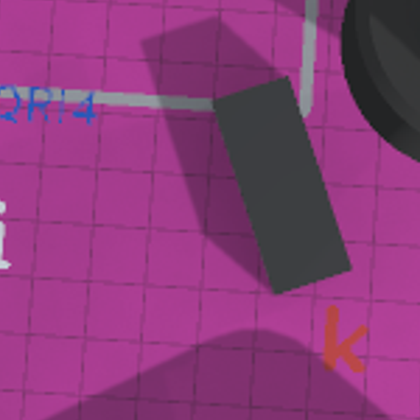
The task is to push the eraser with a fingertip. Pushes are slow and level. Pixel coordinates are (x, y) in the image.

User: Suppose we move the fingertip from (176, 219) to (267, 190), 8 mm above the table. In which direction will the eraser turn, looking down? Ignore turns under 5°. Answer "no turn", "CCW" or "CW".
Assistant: no turn
